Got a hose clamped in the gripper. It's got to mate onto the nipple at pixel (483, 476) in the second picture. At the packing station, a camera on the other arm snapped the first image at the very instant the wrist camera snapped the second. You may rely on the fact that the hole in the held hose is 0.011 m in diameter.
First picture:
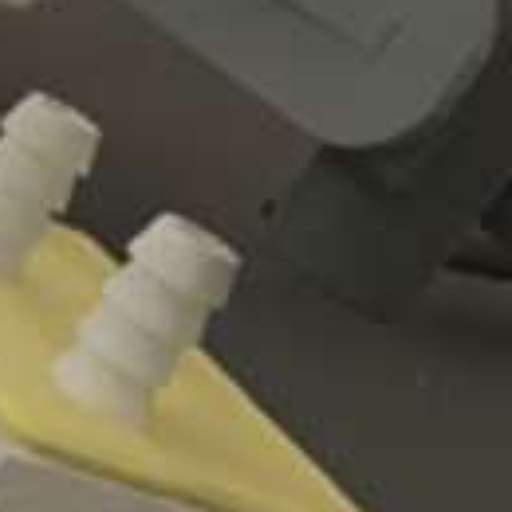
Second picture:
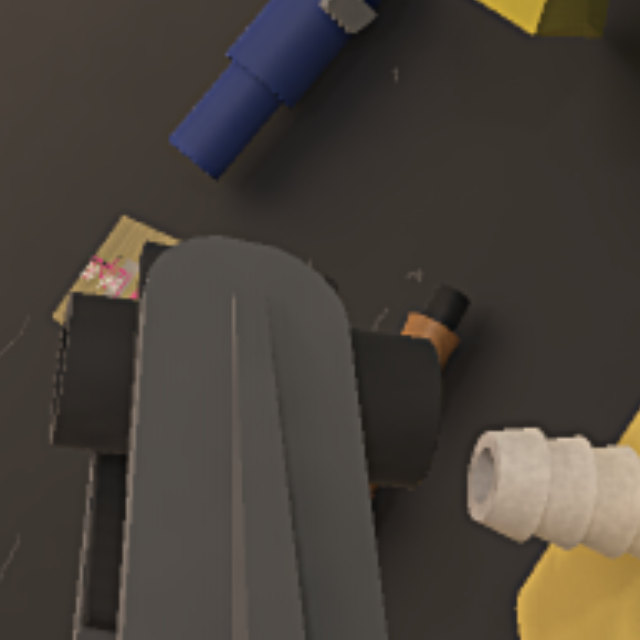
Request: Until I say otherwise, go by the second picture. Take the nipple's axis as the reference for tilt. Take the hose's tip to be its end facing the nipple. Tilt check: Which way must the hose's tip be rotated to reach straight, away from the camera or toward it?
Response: The tip must be rotated 2° away from the camera.

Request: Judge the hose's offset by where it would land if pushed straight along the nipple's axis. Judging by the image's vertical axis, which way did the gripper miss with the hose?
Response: Up

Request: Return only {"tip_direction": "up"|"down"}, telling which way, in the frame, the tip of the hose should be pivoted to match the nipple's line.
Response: {"tip_direction": "down"}

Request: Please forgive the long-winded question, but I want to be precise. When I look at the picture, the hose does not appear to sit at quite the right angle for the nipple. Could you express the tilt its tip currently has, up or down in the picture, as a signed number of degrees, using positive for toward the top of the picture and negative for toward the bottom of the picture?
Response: +4°

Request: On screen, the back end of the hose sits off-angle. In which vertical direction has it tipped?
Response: Down

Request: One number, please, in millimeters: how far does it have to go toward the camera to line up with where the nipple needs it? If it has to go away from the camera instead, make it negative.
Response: +11.3 mm

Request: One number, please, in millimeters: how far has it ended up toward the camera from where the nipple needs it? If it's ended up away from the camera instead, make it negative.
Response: -11.3 mm

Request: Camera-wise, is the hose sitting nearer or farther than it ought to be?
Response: farther
